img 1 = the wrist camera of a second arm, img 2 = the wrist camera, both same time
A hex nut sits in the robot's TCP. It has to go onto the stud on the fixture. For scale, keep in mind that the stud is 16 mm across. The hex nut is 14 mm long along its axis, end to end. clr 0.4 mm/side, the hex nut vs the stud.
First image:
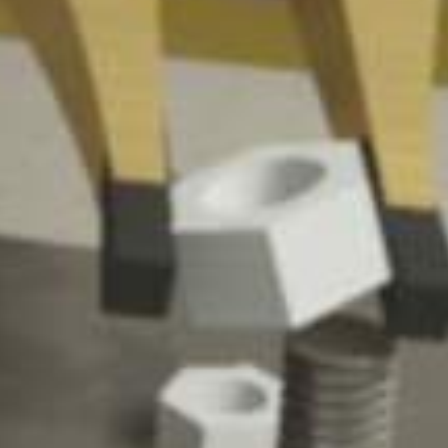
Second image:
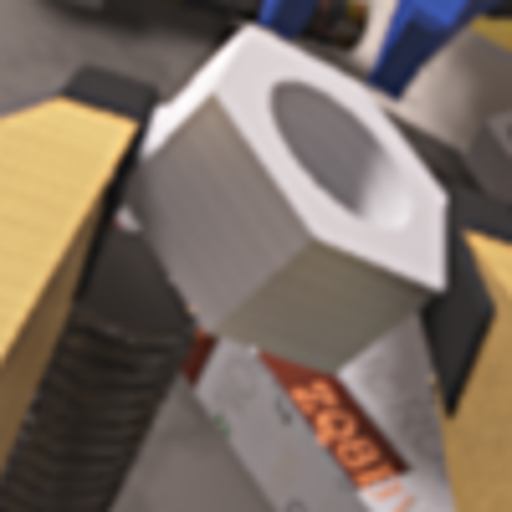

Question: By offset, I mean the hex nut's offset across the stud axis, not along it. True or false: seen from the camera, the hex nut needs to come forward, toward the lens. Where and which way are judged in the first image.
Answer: False

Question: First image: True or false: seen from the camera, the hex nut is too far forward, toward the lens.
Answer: True

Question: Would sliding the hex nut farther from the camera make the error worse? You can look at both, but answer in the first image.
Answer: No

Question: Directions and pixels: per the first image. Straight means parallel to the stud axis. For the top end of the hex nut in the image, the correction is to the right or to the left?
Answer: right

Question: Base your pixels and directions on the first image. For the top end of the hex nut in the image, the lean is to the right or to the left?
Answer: left

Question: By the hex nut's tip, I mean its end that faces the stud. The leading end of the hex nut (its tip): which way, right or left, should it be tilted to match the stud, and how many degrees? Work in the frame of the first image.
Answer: Left, 18°

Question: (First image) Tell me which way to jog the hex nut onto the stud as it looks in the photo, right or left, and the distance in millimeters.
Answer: Right, 7.8 millimeters

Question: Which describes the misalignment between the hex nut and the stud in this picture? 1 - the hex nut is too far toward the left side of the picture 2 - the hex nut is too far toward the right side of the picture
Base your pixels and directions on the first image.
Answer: 1

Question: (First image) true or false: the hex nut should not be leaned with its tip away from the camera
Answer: true
